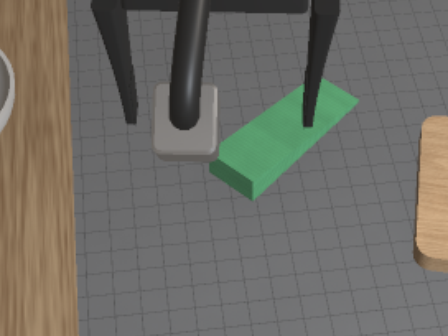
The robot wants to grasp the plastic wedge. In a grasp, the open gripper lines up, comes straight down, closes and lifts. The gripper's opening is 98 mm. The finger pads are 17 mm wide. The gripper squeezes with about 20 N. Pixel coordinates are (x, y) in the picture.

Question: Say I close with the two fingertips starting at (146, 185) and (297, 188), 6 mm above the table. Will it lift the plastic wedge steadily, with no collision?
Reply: No
